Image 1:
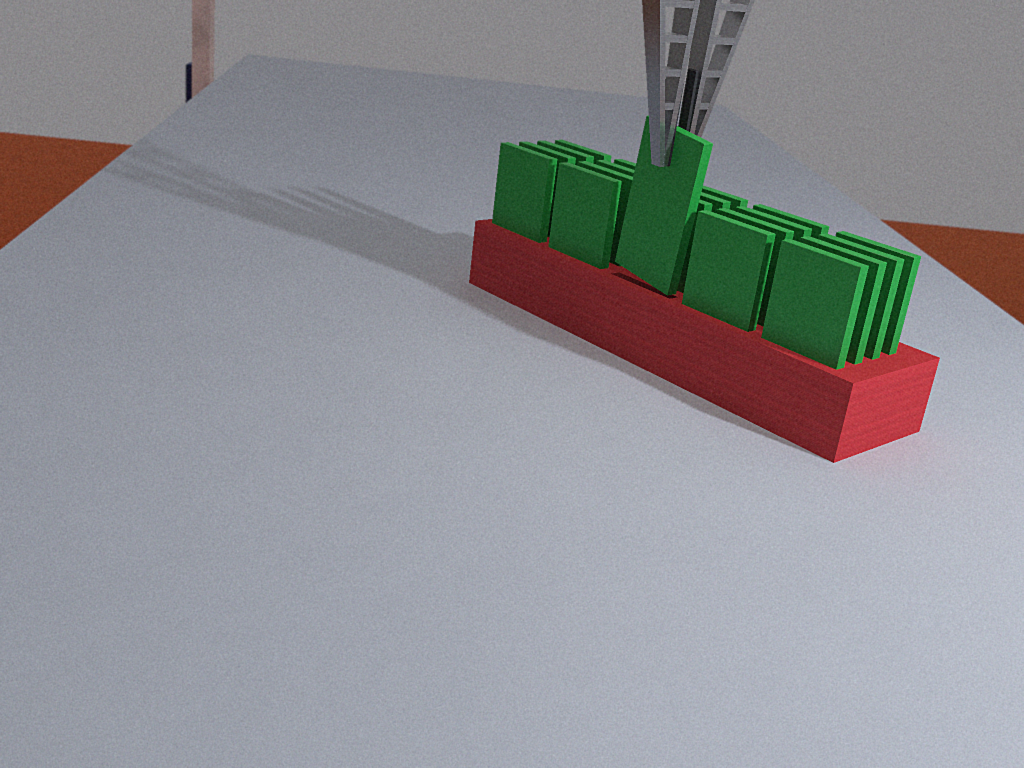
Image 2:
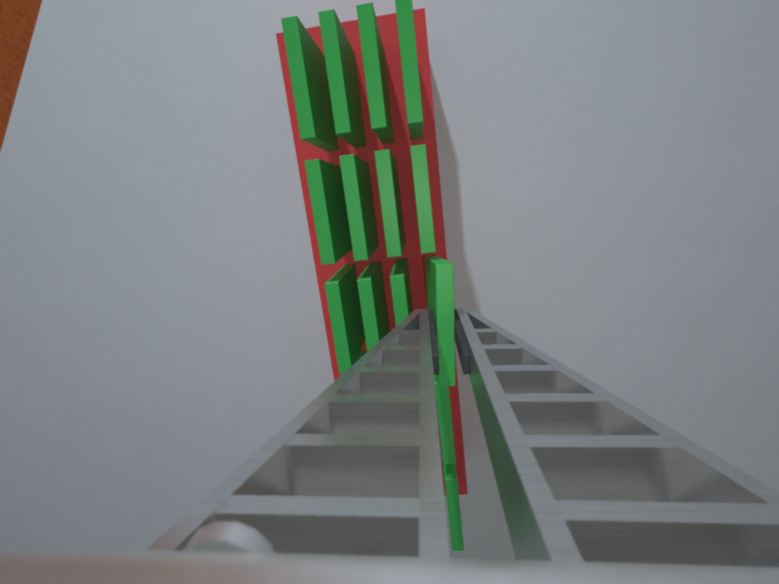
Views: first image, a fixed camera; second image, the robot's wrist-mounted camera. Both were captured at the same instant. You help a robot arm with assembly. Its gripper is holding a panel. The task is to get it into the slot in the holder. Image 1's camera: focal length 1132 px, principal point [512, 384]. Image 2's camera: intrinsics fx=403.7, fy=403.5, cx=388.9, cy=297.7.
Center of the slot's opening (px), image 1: [643, 285]

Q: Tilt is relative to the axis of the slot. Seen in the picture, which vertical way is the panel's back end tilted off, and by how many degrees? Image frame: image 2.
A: Up, 6.6°
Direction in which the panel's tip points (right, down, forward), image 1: [-0.15, 0.86, 0.48]

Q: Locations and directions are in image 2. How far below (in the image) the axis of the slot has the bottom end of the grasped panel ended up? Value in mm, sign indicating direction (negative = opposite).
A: 0.1
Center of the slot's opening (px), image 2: [431, 294]

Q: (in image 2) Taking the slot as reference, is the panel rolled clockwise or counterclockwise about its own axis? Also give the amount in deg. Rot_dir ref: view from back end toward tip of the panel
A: Clockwise, 4.6°

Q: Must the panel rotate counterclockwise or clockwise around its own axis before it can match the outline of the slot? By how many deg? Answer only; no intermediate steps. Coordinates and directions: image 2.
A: Counterclockwise, 4.6°
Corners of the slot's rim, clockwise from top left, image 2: [421, 255], [434, 254], [441, 330], [429, 331]
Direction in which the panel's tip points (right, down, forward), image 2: [0.05, -0.14, 0.99]
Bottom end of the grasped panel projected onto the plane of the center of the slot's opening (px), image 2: [431, 294]
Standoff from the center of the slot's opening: 3.4 mm
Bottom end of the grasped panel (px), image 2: [432, 296]
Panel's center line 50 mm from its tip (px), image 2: [441, 316]
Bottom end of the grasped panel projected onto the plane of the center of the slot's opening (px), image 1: [643, 285]
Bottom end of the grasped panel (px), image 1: [644, 277]
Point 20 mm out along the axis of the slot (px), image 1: [651, 240]

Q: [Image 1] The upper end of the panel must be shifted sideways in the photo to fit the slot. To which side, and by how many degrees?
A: Left, 3.4°
